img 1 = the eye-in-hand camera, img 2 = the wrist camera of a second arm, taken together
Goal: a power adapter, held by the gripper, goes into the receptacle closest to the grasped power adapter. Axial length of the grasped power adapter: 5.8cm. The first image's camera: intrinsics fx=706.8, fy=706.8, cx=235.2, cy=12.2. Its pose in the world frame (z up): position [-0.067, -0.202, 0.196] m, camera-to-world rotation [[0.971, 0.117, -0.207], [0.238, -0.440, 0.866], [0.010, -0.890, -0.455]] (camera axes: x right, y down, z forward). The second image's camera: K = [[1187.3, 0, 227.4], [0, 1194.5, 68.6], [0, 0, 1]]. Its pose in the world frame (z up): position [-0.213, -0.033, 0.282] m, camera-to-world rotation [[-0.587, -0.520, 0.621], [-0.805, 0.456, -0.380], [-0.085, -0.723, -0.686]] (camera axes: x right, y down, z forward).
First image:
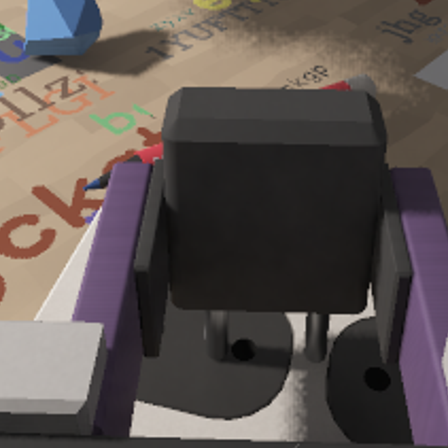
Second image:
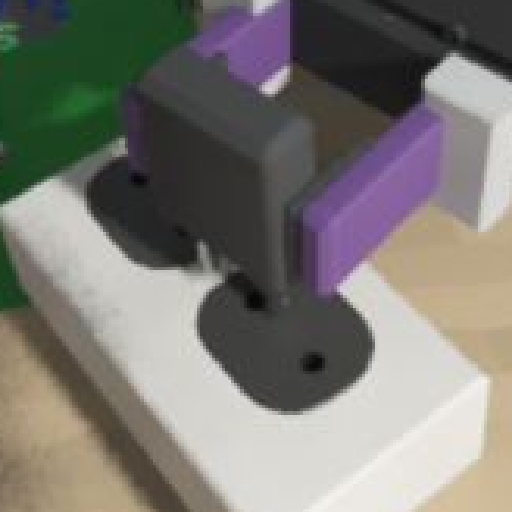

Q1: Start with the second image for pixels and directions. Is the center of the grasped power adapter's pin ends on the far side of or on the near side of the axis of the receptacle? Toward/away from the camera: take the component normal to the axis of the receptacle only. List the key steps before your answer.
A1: The second image: tip at (242, 287), receptacle at (283, 330)
The first image: tip at (265, 353), receptacle at (197, 339)
Let g be the gap along the axis, d the offset away from the second image's camera, and s the offset to the right in the second image
s ≈ -7.4 mm
In the second image it looks 9.6 mm out along the axis: 0.56 g + 0.83 d + 0.02 s = 9.6
In the first image it looks -3.1 mm out along the axis: 0.62 g - 0.6 d - 0.51 s = -3.1
Solving: g = 0.2 mm, d = 11.6 mm
=> far side
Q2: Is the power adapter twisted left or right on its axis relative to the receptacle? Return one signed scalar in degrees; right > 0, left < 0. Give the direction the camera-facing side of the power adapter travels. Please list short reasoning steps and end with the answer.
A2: Across its tip, its midline runs from (236, 294) to (249, 281)
Matched to the receptacle, that would run from (234, 292) to (250, 282)
So it's rolled about 12° right
=> +12
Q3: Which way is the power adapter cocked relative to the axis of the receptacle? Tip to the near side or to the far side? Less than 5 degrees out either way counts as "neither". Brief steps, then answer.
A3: If it were straight, the power adapter would be seen about 36° from end-on
It's seen about 36° from end-on
Its tail end leans 36 - 36 = 0°
=> neither
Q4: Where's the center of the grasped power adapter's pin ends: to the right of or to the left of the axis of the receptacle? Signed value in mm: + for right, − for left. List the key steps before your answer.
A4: Tip at (242, 287), receptacle at (283, 330)
Gap along the axis ≈ 0.2 mm
Pushed straight in, it lands at (242, 288)
Its miss has a component of 35.3 px left
Scale that way ≈ 4.78 px/mm
Offset = 35.3 / 4.78 = 7.4 mm
=> -7.4
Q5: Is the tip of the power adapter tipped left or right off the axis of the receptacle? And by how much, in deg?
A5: 0 degrees
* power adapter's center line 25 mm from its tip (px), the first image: (268, 258)
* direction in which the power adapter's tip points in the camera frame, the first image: [0.00, 0.89, 0.46]
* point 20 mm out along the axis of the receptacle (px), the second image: (277, 271)
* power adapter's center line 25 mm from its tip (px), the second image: (234, 212)
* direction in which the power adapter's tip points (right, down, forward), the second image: [0.08, 0.72, 0.69]
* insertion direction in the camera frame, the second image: [0.09, 0.72, 0.69]
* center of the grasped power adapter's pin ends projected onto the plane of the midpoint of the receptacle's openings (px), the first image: (265, 353)
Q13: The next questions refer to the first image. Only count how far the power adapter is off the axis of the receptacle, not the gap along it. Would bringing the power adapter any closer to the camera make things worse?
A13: Yes
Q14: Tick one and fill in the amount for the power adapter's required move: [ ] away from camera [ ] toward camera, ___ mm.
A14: Away from camera, 3.1 mm
